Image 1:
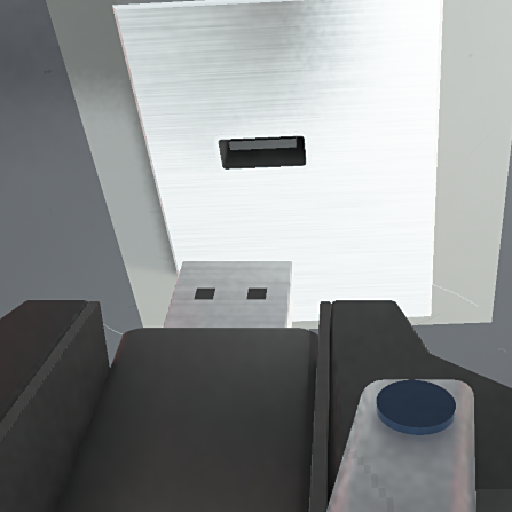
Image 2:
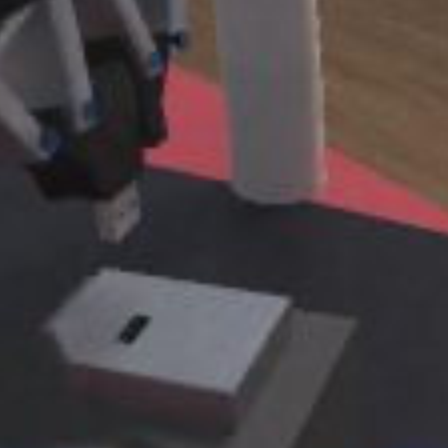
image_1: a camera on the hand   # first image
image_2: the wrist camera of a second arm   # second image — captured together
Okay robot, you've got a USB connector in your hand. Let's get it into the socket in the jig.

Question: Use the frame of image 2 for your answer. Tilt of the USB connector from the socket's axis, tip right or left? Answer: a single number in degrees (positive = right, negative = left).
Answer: 0
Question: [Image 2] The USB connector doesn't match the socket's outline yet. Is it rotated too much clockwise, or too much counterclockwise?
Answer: It's rotated too much clockwise.
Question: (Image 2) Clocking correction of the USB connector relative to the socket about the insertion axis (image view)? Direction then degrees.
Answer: CCW 3 deg
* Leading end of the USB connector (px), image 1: (239, 276)
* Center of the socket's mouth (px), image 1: (262, 152)
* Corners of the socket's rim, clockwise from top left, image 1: (217, 139), (304, 135), (306, 165), (222, 169)
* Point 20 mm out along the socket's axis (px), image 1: (247, 231)
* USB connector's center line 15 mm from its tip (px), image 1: (220, 377)
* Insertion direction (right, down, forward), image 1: [0.00, -0.59, 0.81]
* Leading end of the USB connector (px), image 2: (120, 229)
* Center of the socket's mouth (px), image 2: (133, 329)
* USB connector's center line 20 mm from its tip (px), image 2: (111, 154)
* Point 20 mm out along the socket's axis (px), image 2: (124, 261)
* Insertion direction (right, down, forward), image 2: [0.12, 0.86, 0.49]
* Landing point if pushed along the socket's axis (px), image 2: (133, 329)
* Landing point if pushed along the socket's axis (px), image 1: (263, 151)
